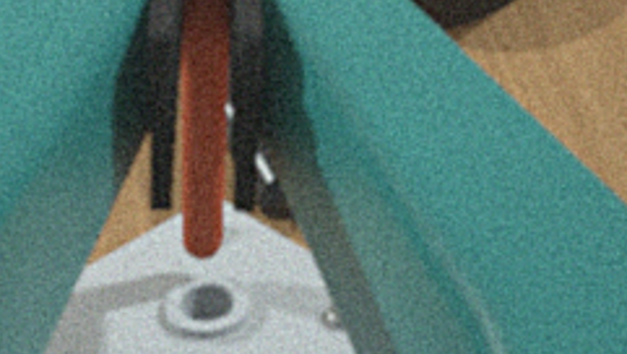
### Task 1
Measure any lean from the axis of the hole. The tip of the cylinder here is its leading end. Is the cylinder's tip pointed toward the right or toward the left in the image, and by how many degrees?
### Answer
Toward the left, 7°
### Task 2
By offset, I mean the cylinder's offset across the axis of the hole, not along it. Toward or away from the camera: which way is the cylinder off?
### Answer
Away from the camera
